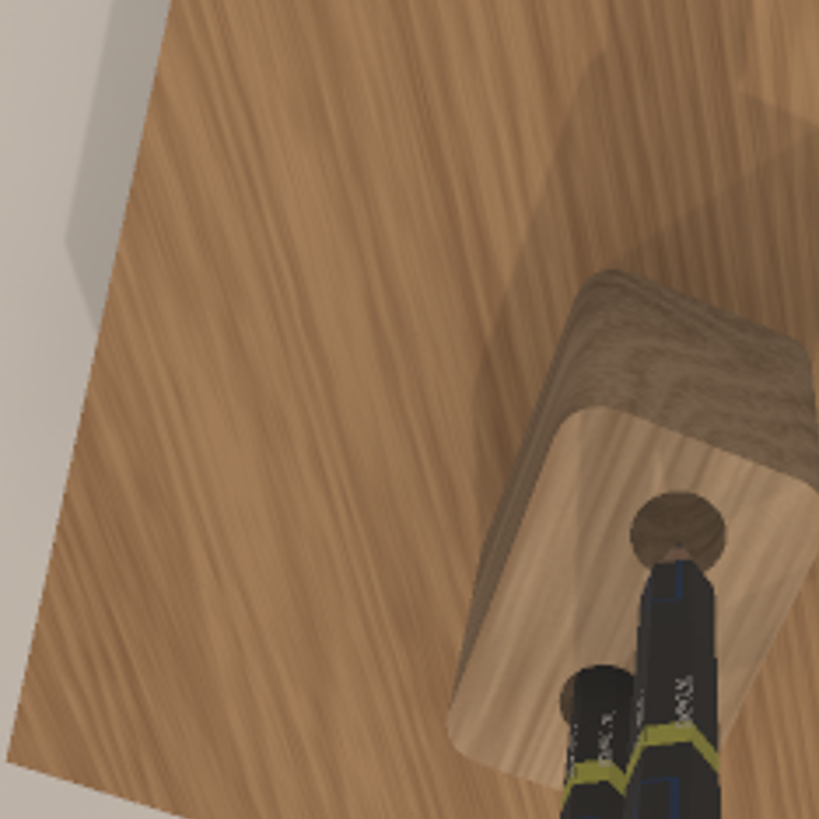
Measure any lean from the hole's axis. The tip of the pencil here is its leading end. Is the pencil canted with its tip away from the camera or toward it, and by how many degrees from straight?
Tip away from the camera, 9°

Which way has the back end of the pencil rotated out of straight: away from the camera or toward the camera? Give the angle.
Toward the camera, 9°

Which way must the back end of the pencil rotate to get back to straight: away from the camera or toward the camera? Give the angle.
Away from the camera, 9°
